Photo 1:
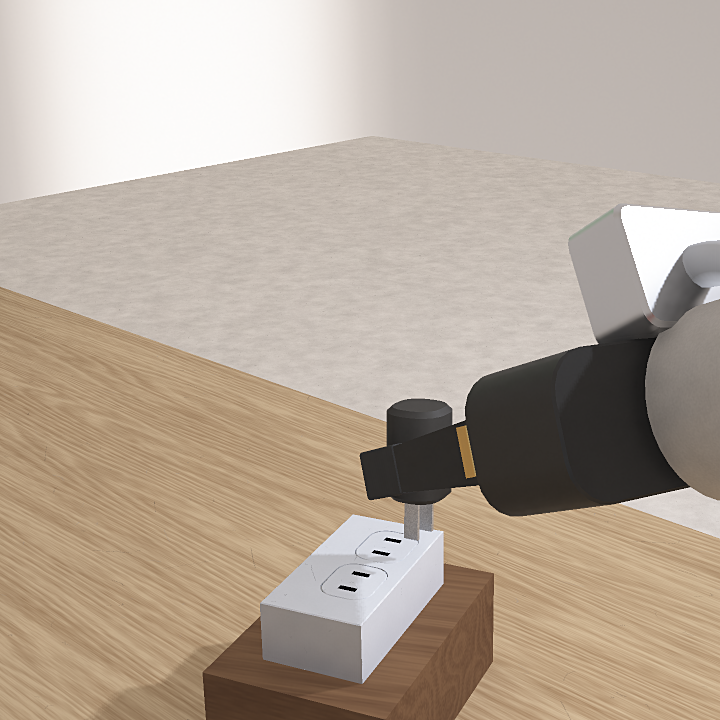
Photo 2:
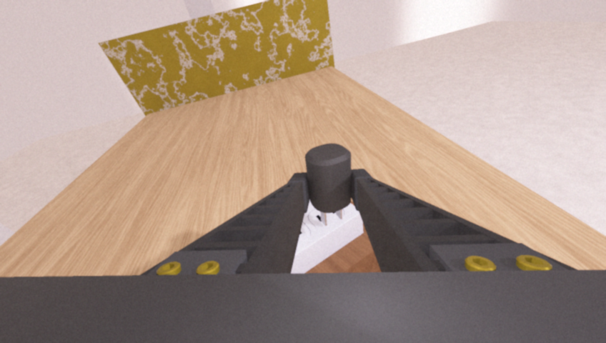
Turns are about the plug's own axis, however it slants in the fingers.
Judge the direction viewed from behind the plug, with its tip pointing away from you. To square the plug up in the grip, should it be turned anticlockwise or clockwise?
clockwise

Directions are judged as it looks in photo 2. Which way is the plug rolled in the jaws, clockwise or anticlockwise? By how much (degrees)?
anticlockwise, 28°
